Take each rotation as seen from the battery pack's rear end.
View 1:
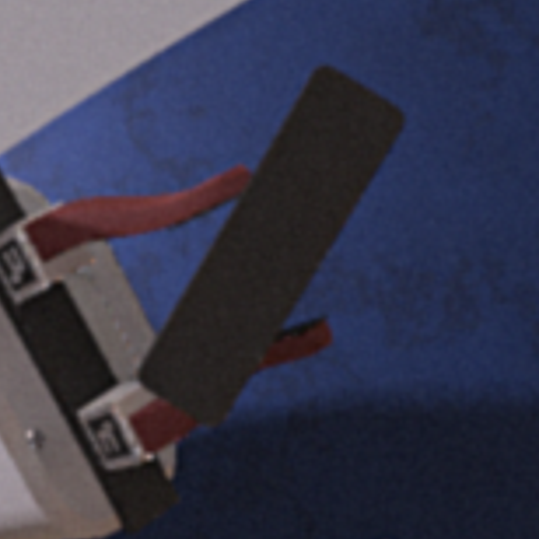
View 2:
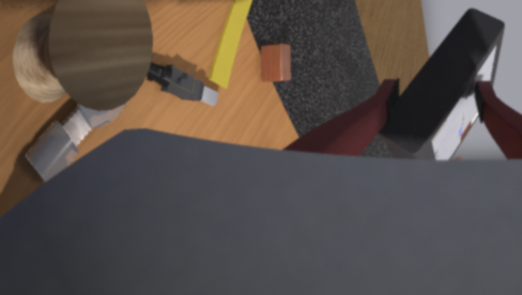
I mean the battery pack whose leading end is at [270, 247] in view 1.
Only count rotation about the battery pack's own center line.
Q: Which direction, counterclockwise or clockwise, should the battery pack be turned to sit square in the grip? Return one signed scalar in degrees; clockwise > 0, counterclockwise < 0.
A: -32
